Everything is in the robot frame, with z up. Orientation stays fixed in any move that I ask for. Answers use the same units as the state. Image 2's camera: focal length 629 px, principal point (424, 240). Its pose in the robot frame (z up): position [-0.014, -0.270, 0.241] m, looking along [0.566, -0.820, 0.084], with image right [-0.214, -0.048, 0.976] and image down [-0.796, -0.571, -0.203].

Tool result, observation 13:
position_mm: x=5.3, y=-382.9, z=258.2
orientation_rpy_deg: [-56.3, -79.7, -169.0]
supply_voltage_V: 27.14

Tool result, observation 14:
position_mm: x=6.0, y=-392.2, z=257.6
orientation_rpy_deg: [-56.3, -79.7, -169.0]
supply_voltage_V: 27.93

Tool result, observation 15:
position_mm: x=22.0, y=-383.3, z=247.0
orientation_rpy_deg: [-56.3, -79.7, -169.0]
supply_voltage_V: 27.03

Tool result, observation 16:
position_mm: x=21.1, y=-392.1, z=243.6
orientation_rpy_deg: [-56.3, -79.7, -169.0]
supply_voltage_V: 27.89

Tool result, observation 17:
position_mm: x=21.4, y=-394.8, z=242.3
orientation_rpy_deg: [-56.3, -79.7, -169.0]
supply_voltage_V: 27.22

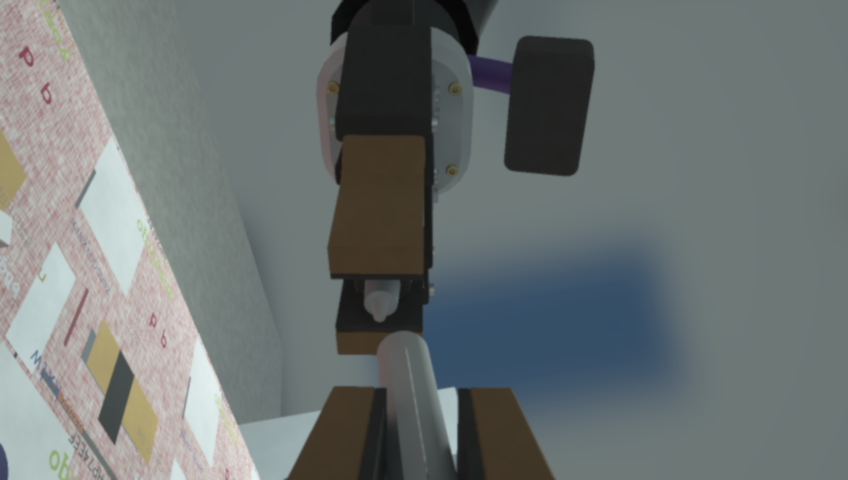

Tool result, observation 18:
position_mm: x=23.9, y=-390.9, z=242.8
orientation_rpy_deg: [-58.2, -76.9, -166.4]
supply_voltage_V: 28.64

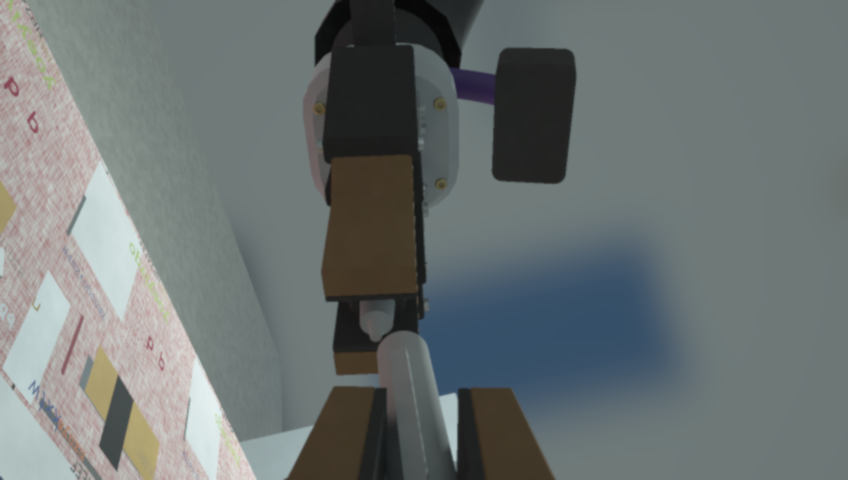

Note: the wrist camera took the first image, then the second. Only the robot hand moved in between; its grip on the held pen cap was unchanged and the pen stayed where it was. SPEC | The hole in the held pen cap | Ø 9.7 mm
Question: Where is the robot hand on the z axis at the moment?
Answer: 242.8 mm
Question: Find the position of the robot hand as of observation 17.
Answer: x=21.4, y=-394.8, z=242.3
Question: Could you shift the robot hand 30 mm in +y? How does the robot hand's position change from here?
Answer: x=0.0, y=30.0, z=0.0
